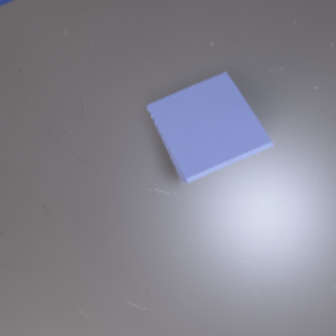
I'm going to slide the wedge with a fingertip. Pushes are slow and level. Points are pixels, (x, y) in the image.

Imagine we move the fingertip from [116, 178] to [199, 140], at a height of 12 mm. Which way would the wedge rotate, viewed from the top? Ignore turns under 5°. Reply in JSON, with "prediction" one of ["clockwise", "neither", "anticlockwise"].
{"prediction": "neither"}
